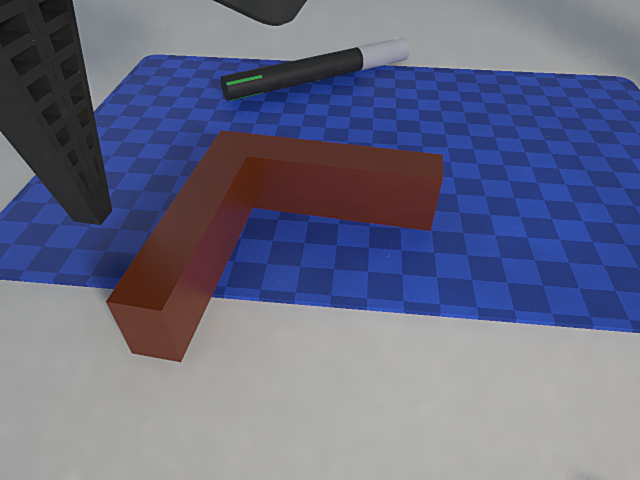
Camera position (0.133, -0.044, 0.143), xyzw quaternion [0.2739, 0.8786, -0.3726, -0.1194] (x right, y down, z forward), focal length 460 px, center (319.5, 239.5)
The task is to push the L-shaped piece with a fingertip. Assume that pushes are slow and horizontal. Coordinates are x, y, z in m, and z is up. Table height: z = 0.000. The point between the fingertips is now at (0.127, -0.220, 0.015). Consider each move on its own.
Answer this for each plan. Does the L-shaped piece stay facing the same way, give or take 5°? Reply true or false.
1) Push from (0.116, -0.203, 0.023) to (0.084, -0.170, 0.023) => false
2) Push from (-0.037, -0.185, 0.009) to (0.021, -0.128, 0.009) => false
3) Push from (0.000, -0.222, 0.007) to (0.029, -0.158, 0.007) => false
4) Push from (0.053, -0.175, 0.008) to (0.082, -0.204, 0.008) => true
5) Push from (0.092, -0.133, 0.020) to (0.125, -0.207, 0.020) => false
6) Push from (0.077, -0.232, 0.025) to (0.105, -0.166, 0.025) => false
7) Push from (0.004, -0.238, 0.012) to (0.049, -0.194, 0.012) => true
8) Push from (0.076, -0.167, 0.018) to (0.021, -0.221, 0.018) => true
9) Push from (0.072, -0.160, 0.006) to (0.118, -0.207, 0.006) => false
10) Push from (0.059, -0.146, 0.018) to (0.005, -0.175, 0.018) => false
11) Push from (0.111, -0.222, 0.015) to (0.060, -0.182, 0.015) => true
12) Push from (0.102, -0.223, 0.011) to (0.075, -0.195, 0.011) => true
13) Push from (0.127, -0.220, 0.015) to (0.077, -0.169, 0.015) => false
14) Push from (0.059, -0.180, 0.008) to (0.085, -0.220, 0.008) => true
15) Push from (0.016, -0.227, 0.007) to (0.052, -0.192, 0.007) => true
